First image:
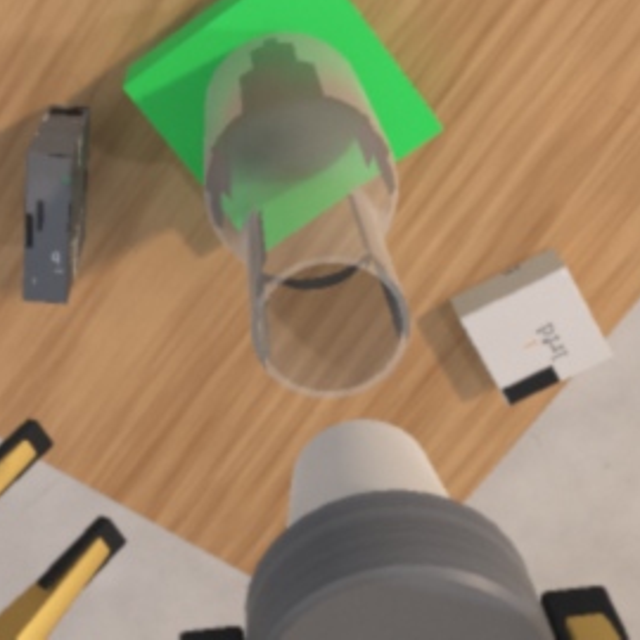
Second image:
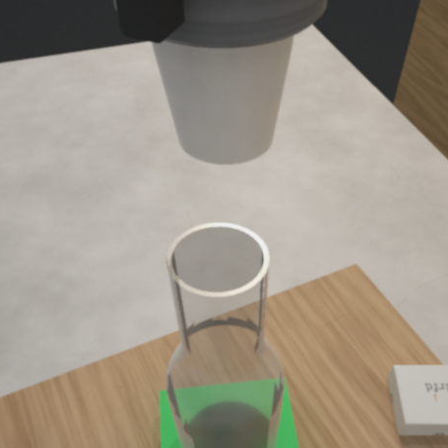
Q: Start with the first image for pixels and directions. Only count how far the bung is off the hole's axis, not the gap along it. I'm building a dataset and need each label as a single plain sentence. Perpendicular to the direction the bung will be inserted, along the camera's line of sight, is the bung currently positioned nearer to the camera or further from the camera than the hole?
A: It is positioned further from the camera.
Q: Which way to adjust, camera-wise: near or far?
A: Near.
